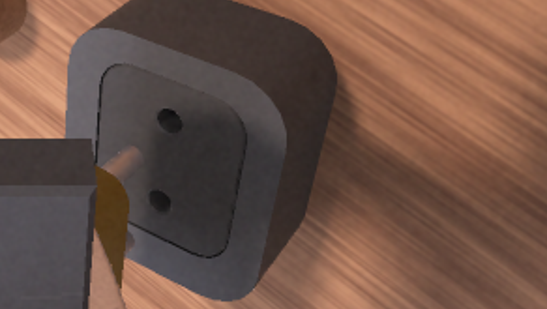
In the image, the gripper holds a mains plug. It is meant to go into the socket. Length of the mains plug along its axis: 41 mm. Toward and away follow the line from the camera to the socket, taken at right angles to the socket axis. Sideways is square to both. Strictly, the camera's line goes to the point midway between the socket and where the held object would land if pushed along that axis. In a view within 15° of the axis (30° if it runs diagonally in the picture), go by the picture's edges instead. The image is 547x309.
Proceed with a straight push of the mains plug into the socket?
Yes. It's lined up and straight, so guide it straight in.
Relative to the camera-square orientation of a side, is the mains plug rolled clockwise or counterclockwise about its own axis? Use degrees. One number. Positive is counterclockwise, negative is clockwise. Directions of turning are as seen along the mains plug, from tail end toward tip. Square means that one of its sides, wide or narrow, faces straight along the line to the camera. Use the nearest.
29
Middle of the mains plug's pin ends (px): (130, 197)
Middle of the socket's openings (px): (163, 163)
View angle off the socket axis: 45°
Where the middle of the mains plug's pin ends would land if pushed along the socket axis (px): (163, 163)
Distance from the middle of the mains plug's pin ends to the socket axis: 0.0001 m
